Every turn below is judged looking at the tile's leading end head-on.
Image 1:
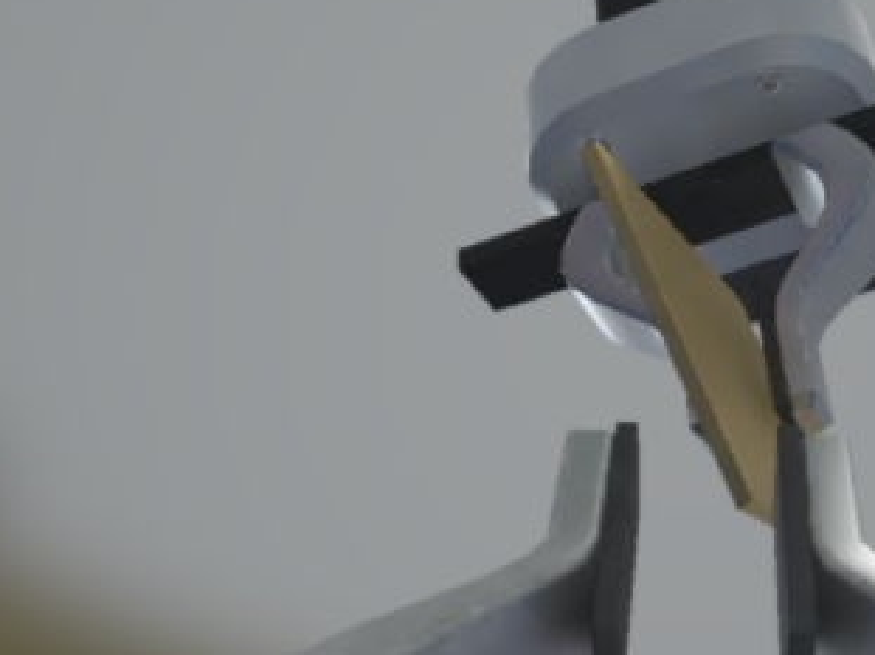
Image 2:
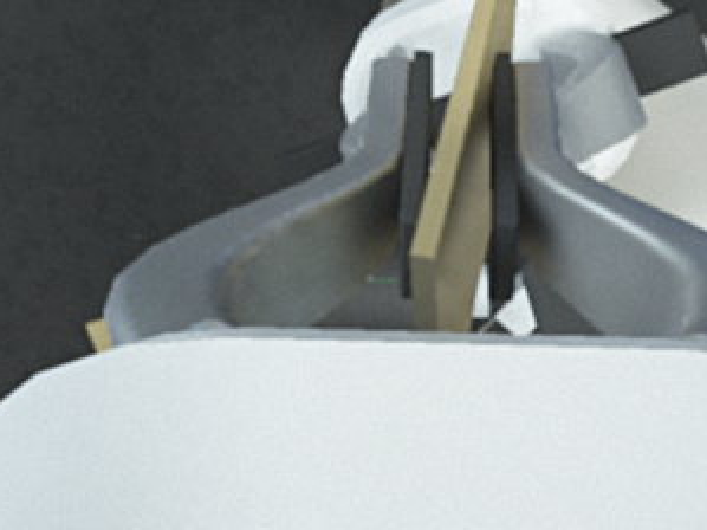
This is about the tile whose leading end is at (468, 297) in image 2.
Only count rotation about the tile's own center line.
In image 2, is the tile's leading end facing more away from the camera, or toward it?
away

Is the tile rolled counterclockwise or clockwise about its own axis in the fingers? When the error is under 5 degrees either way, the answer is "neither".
counterclockwise
